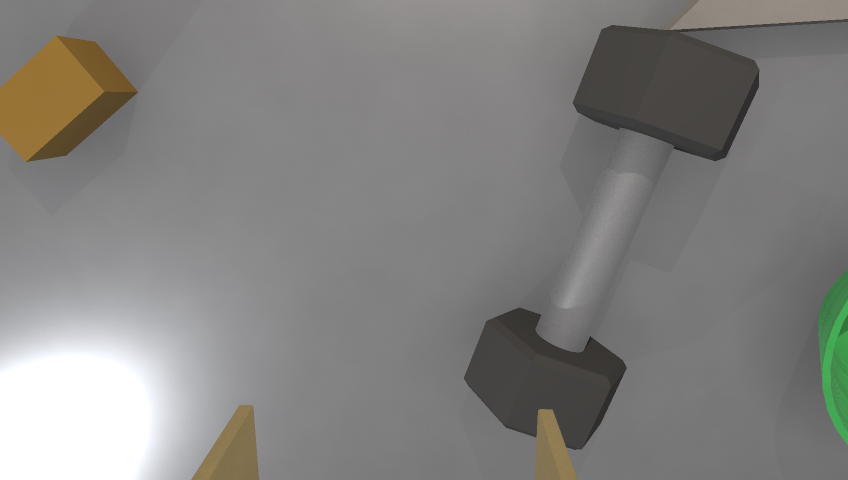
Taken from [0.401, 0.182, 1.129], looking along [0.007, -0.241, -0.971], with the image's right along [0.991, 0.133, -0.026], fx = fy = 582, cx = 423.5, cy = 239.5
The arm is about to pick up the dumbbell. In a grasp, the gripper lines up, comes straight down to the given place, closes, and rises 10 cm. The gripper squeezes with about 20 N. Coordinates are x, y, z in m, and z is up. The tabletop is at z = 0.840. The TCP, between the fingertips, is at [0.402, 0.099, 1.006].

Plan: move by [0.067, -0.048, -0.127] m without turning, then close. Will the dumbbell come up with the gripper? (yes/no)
no

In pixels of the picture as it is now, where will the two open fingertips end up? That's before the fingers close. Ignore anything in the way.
[471, 396] and [613, 398]
